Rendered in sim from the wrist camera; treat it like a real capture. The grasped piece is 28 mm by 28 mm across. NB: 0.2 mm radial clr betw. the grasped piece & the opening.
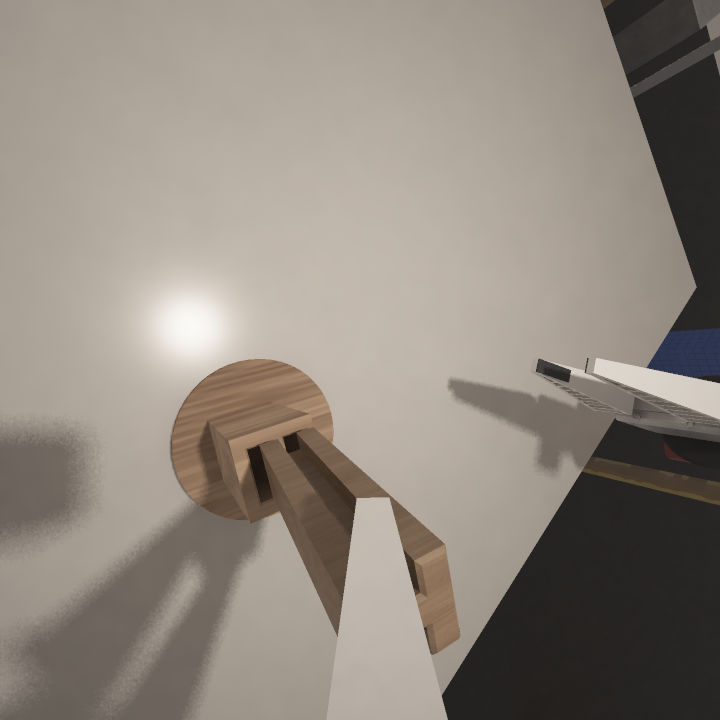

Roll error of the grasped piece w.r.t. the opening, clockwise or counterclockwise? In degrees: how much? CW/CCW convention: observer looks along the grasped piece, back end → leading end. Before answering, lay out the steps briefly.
Across its leading end, its midline runs from [268, 469] to [316, 451]
Matched to the opening, that would run from [268, 468] to [316, 452]
So it's rolled about 1° counterclockwise
So: counterclockwise, 1°
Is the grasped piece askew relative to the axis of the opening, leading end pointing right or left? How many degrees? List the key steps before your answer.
Leading end at [292, 460]
50 mm back along its center line: [323, 503]
If it were straight, that would be at [333, 487]
The difference has a component of 9.8 px left
At about 2.36 px/mm, that's 9.8 / 2.36 = 4.2 mm
Its back end leans asin(4.2 / 50) = 5° that way, so its leading end points right
So: right, 5°
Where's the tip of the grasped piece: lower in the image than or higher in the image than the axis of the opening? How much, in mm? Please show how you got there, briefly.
Leading end at [292, 460], opening at [281, 466]
Gap along the axis ≈ 3.9 mm
Pushed straight in, it lands at [290, 458]
Its miss has a component of 6.9 px toward the top of the picture
Scale that way ≈ 1.93 px/mm
Offset = 6.9 / 1.93 = 3.6 mm
So: higher, 3.6 mm
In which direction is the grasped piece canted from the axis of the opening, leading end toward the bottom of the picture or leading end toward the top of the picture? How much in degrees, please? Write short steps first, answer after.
Leading end at [292, 460]
50 mm back along its center line: [323, 503]
If it were straight, that would be at [333, 487]
The difference has a component of 14.6 px toward the bottom of the picture
At about 2.54 px/mm, that's 14.6 / 2.54 = 5.7 mm
Its back end leans asin(5.7 / 50) = 7° that way, so its leading end points toward the top of the picture
So: up, 7°
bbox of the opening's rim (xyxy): [248, 431, 311, 503]
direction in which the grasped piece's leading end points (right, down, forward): [-0.41, -0.11, 0.91]
